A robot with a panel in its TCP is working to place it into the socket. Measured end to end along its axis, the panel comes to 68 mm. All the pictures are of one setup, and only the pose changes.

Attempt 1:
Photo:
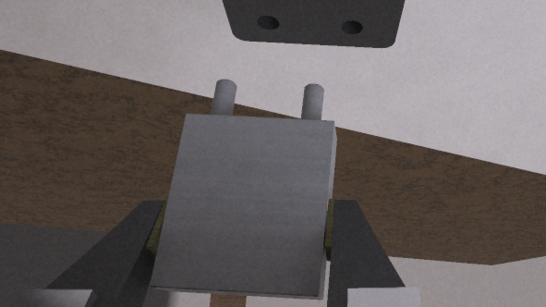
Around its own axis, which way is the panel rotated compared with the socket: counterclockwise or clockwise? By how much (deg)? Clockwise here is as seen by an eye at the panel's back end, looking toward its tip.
counterclockwise, 5°

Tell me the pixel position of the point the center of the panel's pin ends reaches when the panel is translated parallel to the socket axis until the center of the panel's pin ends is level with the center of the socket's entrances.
(275, 24)

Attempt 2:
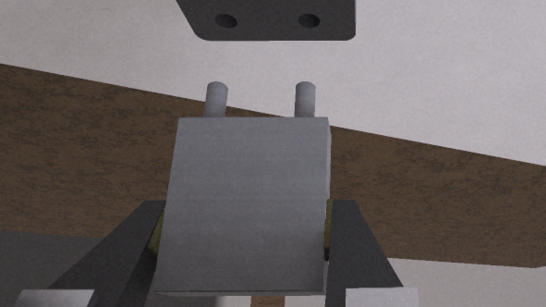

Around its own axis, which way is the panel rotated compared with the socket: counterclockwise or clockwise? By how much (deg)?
0°

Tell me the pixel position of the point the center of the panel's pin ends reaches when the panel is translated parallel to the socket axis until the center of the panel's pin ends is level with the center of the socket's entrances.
(267, 21)
